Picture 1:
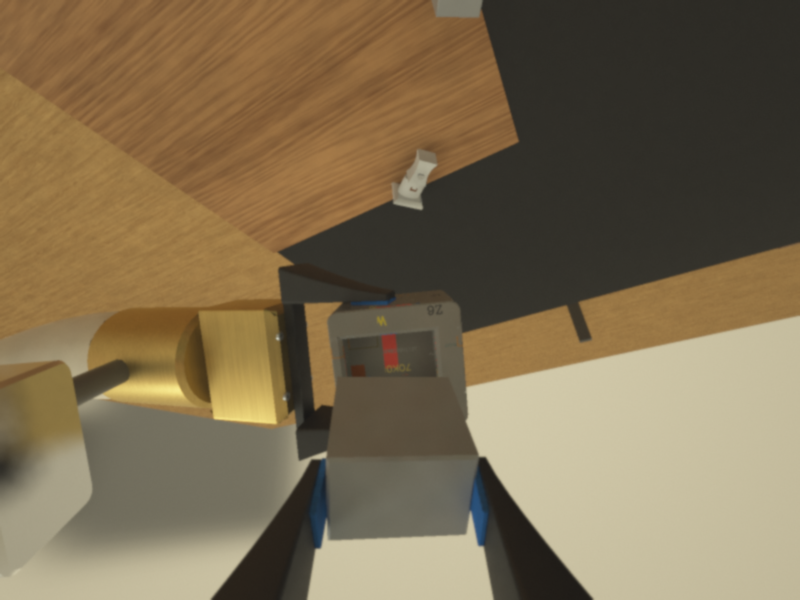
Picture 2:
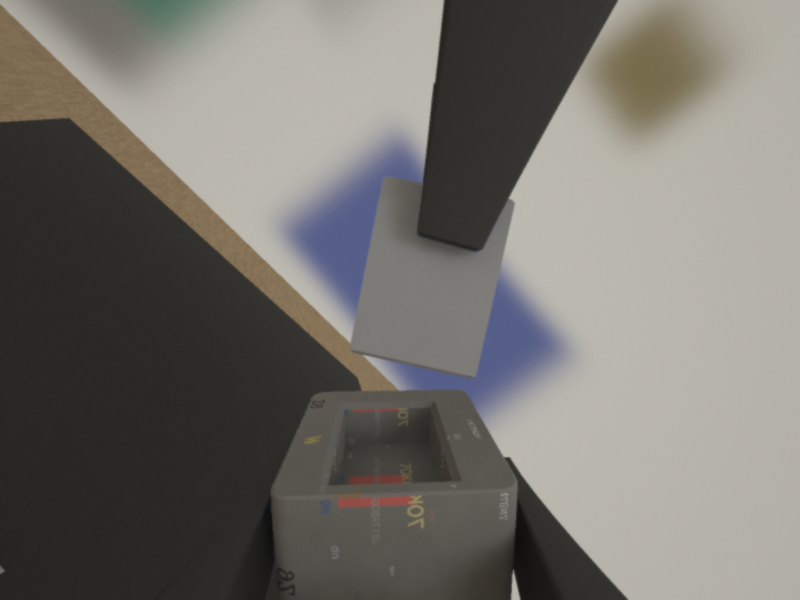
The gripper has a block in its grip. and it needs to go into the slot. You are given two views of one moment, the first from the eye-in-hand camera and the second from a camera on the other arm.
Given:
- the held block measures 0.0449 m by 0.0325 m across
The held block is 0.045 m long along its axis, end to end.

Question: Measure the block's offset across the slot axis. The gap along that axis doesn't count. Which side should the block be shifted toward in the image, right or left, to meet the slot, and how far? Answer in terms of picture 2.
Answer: Left, 8.3 mm
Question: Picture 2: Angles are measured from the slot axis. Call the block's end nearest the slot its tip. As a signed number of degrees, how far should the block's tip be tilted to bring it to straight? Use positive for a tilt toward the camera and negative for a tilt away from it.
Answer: -4°
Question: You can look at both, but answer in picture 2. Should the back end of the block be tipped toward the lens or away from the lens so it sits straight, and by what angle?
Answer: Toward the lens, 4°
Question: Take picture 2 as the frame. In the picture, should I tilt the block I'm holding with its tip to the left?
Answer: No
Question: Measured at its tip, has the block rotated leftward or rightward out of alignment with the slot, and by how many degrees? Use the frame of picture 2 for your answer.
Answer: Leftward, 12°
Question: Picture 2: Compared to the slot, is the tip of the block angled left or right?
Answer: Left.
